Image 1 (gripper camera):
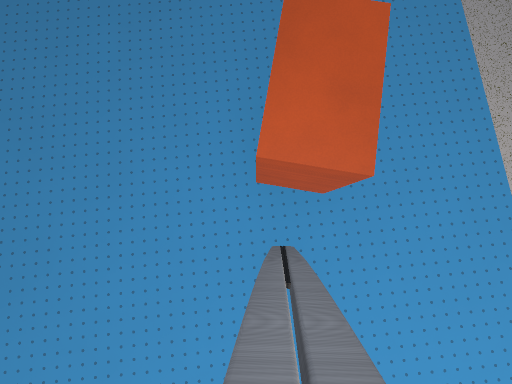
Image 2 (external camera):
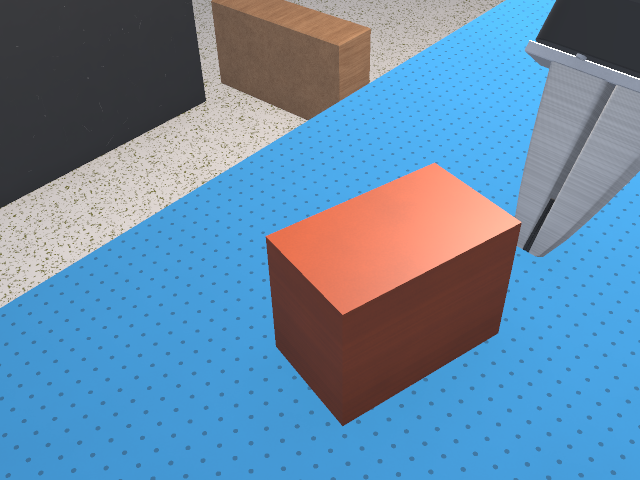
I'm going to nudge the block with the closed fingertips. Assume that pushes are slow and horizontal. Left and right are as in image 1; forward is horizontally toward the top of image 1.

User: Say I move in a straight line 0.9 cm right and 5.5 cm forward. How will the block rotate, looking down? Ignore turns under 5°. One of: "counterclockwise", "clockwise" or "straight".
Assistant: straight

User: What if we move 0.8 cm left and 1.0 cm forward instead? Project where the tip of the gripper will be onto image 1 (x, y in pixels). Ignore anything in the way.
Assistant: (271, 233)

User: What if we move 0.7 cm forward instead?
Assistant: (282, 237)
